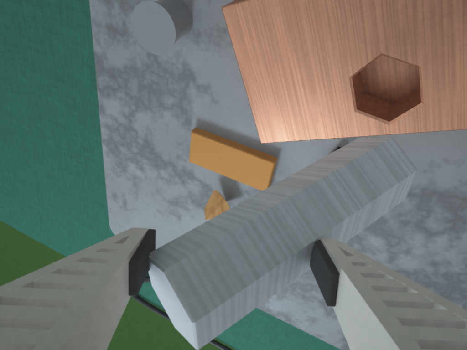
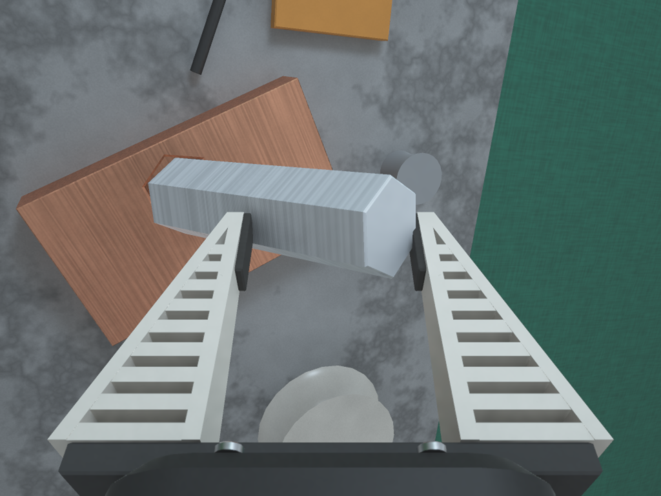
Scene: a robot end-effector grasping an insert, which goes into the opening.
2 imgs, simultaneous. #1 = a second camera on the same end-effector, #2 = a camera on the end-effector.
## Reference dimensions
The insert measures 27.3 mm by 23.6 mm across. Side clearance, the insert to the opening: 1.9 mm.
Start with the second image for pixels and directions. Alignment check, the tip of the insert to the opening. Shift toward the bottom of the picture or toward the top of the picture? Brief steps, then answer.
Tip at (179,196), opening at (182,189)
Gap along the axis ≈ 46.7 mm
Pushed straight in, it lands at (163,171)
Its miss has a component of 19.6 px toward the top of the picture
Scale that way ≈ 2.28 px/mm
Offset = 19.6 / 2.28 = 8.6 mm
So: Down
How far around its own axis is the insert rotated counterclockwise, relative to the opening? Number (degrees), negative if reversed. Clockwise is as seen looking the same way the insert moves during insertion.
-21
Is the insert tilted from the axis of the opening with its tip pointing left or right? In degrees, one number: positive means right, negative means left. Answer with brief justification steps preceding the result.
Tip at (179,196)
50 mm back along its center line: (281,211)
If it were straight, that would be at (205,238)
The difference has a component of 81.7 px right
At about 3.46 px/mm, that's 81.7 / 3.46 = 23.6 mm
Its rear end leans asin(23.6 / 50) = 28° that way, so its tip points left
So: -28
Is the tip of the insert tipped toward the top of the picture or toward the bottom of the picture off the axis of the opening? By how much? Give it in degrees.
Down, 4 degrees
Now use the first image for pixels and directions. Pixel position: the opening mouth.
(385,90)
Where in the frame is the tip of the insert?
(383,166)
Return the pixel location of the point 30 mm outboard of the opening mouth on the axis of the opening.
(376,120)
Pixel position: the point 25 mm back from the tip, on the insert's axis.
(337,196)
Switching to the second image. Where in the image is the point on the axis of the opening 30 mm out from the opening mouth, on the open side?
(193,206)
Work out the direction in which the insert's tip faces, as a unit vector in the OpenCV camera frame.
[-0.78, -0.15, 0.61]
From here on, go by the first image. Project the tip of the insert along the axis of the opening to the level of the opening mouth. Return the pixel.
(396,111)
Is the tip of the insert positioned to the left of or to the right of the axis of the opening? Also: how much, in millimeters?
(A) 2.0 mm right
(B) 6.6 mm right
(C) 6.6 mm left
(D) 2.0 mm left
B
